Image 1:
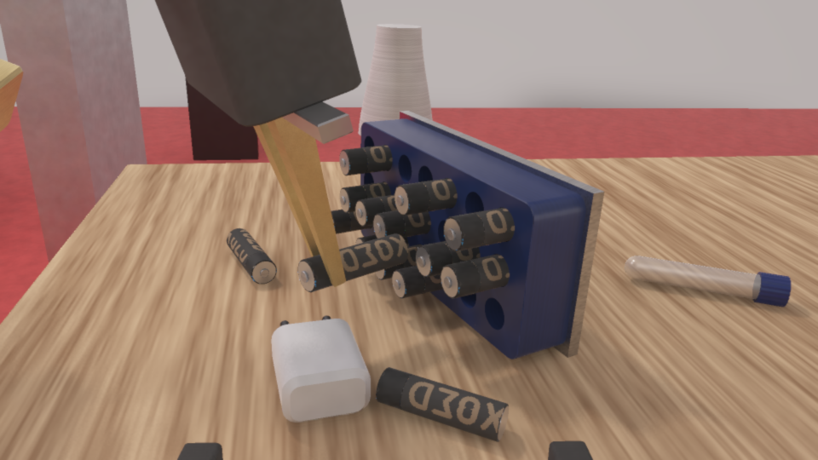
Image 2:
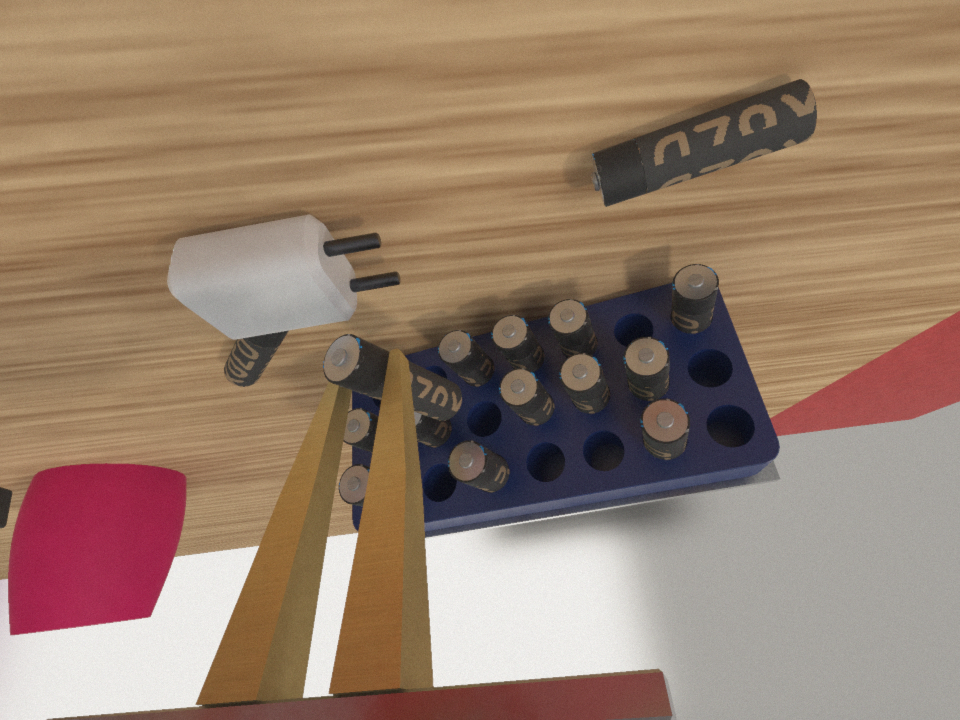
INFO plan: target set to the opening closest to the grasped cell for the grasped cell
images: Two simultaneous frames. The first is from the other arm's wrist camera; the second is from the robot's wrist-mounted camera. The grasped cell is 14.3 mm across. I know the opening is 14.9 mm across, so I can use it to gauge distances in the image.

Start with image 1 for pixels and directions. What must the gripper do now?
Swing the grasped cell's rear end 5 degrees toward the top of the picture and 10 degrees away from the viewer, pivoting on its tip. Shift the grasped cell 2.1 mm toward the top of the picture and 4.0 mm away from the viewer. Then guide it straight in.
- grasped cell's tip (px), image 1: [399, 248]
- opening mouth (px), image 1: [445, 234]
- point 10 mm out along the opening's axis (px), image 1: [428, 238]
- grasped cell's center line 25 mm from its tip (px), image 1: [355, 261]
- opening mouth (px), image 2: [484, 418]
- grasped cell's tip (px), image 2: [445, 401]
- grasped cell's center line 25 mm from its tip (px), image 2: [400, 382]
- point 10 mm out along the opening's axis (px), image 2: [475, 412]
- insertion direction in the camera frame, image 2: [0.32, 0.37, 0.87]
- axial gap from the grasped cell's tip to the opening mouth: 28.7 mm
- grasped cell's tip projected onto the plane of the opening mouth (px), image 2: [473, 420]
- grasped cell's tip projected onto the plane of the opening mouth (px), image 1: [450, 238]

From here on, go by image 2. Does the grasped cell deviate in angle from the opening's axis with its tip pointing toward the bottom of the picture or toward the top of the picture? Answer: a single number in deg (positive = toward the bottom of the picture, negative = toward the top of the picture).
-2

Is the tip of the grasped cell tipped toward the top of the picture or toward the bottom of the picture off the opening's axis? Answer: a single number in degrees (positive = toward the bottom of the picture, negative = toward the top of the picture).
-2
